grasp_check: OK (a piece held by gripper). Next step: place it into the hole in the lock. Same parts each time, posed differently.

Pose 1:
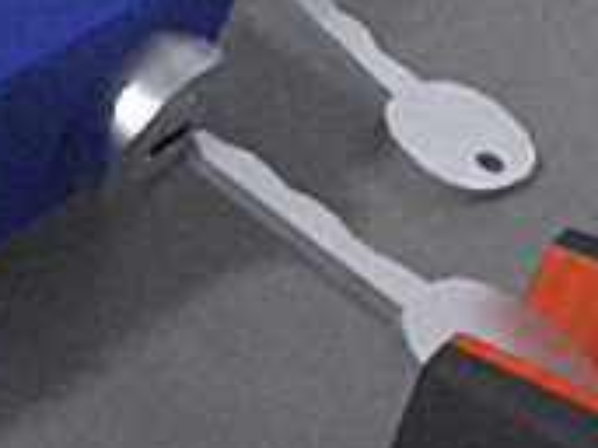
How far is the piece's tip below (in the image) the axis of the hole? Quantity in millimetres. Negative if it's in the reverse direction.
-2

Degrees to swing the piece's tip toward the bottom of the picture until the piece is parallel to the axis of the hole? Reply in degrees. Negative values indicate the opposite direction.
-2

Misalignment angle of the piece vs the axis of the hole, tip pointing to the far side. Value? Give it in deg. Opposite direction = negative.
0

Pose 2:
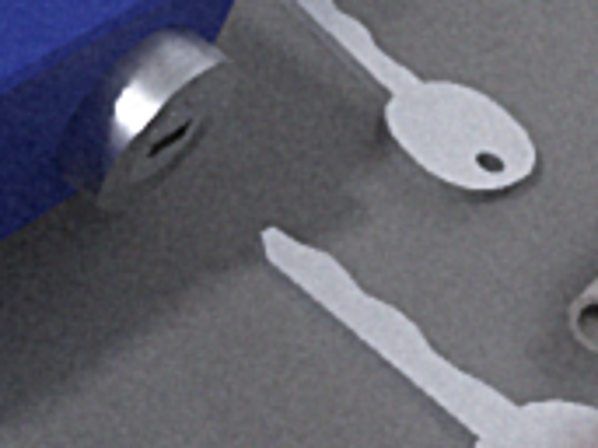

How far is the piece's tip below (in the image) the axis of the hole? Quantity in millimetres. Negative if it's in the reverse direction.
1

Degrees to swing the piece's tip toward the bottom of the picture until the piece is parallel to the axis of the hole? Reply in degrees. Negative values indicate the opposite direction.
0

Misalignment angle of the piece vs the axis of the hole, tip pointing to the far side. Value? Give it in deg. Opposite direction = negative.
8

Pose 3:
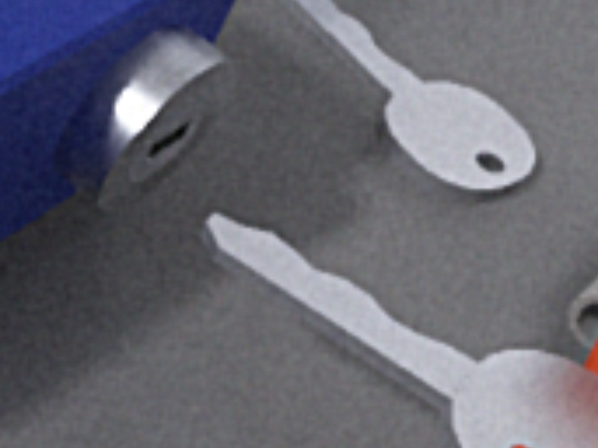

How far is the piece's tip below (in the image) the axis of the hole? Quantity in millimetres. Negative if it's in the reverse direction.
4

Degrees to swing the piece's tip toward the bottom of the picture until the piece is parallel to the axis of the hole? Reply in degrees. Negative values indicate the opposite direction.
-7

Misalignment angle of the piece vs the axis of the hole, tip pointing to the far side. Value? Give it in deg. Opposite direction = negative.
-3

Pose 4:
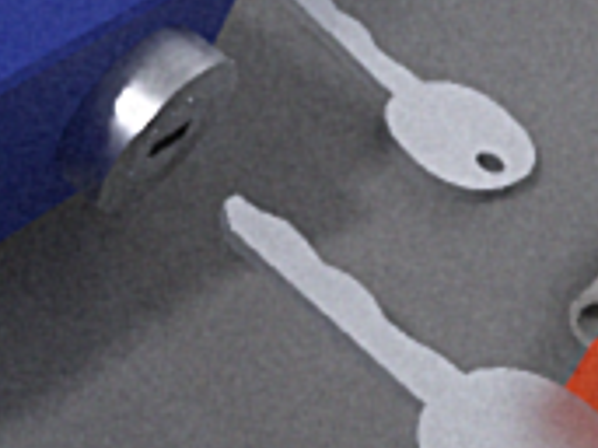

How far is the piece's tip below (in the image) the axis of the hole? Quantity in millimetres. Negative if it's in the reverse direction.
1

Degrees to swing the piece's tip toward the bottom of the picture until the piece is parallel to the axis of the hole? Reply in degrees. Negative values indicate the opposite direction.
2

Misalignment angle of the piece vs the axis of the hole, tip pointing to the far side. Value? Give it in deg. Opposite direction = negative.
5
